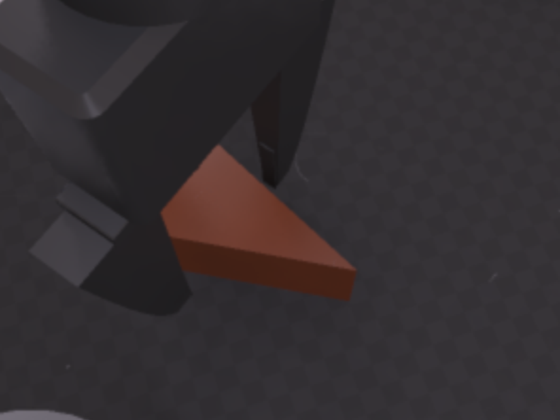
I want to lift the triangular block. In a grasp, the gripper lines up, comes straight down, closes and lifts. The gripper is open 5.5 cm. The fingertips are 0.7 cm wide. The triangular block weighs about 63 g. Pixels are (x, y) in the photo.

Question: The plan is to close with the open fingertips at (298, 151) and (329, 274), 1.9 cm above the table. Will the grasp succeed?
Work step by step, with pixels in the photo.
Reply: Way in: a finger hits the triangular block at (323, 258).
Answer: No
